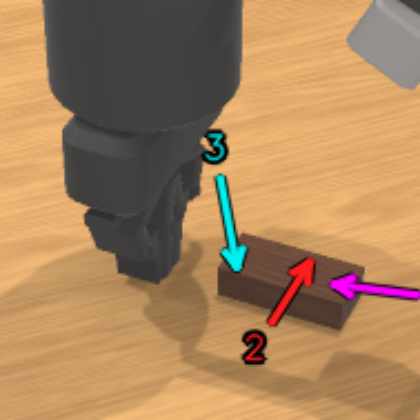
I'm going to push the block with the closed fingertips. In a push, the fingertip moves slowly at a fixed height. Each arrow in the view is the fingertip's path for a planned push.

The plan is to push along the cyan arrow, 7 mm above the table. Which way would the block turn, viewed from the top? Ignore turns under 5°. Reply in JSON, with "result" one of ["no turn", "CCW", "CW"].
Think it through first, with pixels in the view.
The push goes from [220, 177] to [236, 267].
In the view, it goes mostly down.
The center of mass is at [290, 280].
The push's line passes left of the center of mass.
Pushing down, left of the center of mass, turns it counterclockwise.
Answer: {"result": "CCW"}
